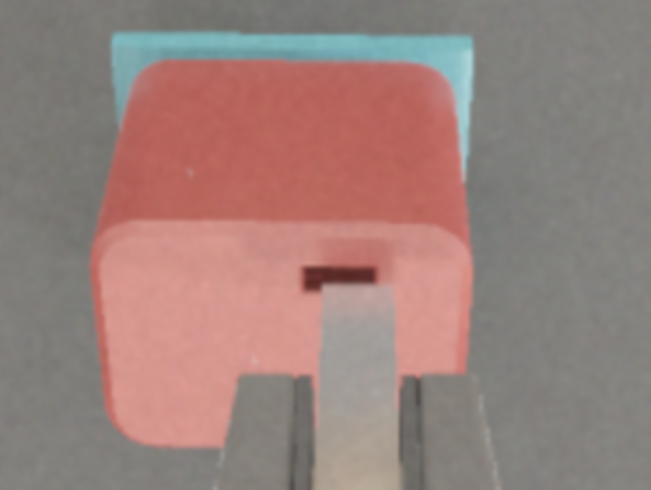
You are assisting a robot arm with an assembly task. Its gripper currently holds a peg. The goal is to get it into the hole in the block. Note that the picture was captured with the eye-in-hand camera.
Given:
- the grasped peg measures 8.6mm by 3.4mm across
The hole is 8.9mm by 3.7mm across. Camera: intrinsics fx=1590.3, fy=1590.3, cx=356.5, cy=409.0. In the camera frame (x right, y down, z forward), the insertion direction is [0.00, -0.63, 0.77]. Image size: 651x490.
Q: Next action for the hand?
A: Tilt the peg's back end 6° farther from the camera, pivoting on its tip. Move the peg 2 mm left. Then slide it straight in.
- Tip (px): [358, 297]
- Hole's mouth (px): [339, 281]
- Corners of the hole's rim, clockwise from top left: [302, 268], [375, 269], [375, 294], [303, 293]
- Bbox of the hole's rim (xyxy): [302, 268, 375, 294]
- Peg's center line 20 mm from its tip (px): [357, 387]
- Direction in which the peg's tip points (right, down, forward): [0.00, -0.55, 0.83]
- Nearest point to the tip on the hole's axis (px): [338, 299]
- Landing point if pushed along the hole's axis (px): [358, 279]
